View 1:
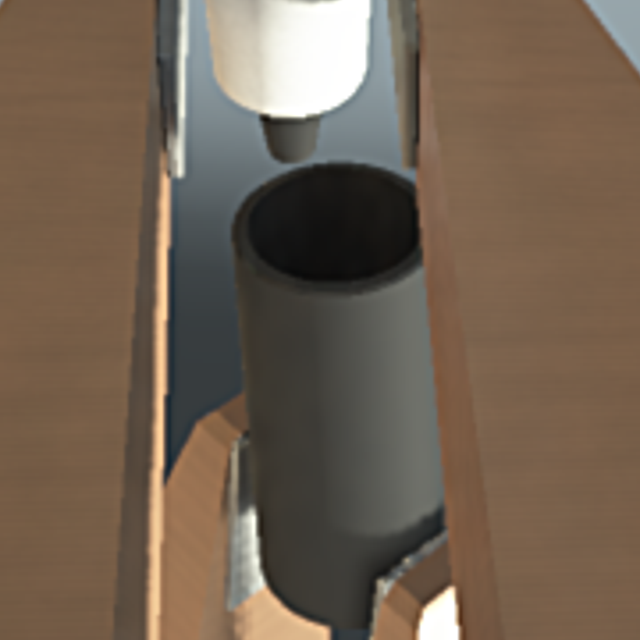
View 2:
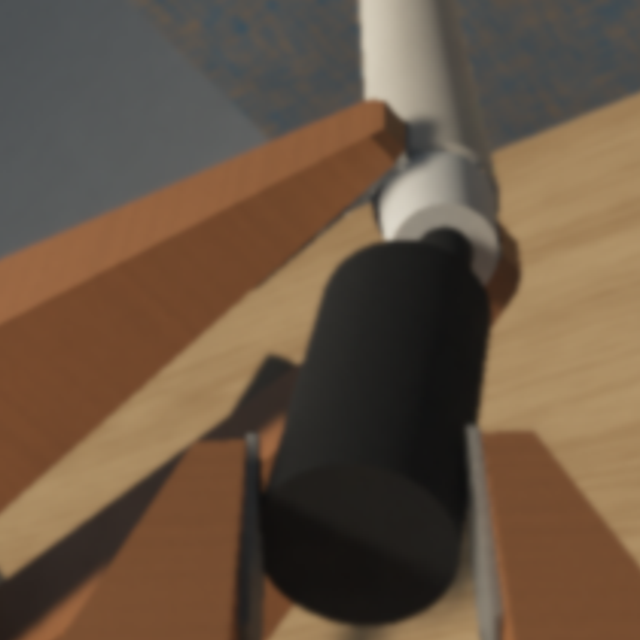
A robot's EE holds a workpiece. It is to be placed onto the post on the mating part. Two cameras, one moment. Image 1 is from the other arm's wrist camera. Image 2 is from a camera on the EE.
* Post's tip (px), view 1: [291, 146]
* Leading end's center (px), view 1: [335, 224]
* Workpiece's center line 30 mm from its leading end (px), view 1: [350, 500]
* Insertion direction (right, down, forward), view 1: [-0.02, -0.78, -0.63]
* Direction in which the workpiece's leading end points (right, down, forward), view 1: [-0.05, -0.87, -0.49]
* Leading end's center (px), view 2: [406, 313]
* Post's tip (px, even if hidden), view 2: [448, 291]
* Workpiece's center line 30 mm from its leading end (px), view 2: [366, 500]
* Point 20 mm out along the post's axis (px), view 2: [462, 385]
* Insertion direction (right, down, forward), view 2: [-0.02, -0.50, 0.87]
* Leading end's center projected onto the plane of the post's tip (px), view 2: [404, 288]
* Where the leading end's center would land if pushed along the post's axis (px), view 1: [334, 173]
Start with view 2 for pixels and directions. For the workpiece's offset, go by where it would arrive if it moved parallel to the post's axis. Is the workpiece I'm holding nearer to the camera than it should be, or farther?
It's nearer than it should be.
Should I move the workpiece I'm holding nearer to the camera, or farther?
I should move it farther.
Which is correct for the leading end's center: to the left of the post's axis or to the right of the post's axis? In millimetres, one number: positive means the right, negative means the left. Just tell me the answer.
-4.3
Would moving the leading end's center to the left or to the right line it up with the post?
Right
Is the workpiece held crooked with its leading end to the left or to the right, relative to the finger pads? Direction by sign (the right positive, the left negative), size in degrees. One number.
8
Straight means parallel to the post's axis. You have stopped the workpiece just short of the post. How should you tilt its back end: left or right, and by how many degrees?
Right, 9°
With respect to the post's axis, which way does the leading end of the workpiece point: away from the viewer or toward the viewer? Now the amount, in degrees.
Toward, 4°
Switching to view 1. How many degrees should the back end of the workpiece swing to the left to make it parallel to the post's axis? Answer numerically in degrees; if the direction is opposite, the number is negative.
2
